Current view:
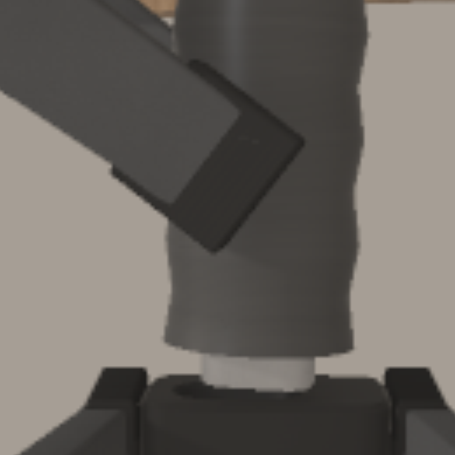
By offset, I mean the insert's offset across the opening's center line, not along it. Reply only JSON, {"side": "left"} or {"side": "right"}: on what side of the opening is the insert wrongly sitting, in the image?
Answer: {"side": "right"}
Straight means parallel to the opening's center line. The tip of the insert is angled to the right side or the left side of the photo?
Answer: It is angled to the left side.
